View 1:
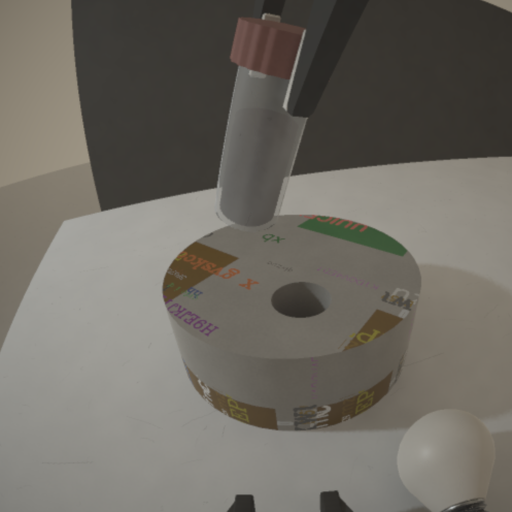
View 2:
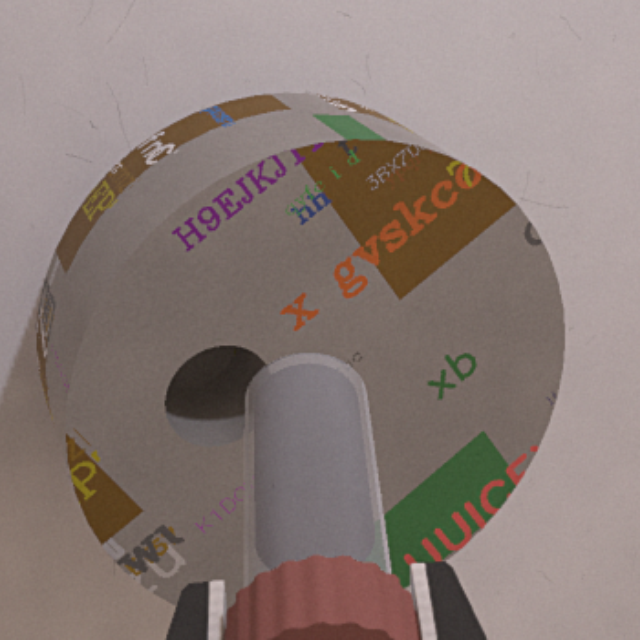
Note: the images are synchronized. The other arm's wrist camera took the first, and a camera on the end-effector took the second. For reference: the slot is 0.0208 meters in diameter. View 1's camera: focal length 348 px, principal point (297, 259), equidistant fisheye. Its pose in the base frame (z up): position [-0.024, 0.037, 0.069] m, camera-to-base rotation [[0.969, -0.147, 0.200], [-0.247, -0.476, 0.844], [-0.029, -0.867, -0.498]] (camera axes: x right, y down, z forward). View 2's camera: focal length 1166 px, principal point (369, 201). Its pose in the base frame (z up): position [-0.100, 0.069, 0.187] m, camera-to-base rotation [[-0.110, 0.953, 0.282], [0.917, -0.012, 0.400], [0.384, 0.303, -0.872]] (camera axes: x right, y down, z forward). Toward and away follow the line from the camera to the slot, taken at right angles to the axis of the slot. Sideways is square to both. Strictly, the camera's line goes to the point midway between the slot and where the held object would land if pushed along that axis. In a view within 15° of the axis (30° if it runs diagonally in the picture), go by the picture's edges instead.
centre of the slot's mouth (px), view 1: (301, 298)
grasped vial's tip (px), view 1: (246, 213)
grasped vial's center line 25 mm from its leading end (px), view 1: (262, 137)
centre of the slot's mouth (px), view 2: (220, 396)
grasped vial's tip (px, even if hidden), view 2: (306, 397)
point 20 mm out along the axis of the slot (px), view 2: (251, 449)
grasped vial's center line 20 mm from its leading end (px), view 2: (311, 486)
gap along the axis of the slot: 3.2 cm
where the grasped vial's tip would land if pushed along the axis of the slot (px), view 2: (247, 319)
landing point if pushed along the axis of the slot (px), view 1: (255, 299)

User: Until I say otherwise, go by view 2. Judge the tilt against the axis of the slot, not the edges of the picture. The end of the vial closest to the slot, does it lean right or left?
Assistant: It leans right.

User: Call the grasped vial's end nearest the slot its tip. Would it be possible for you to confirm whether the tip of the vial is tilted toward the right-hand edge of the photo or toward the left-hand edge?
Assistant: It is tilted toward the right-hand edge.

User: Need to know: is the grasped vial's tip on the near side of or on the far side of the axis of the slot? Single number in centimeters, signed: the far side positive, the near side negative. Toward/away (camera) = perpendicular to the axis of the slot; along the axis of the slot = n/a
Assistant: -1.0

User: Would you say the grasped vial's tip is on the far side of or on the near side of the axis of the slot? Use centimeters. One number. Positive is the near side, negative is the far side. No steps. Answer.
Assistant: 1.0

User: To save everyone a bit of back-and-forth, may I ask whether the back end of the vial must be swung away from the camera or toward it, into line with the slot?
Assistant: Toward
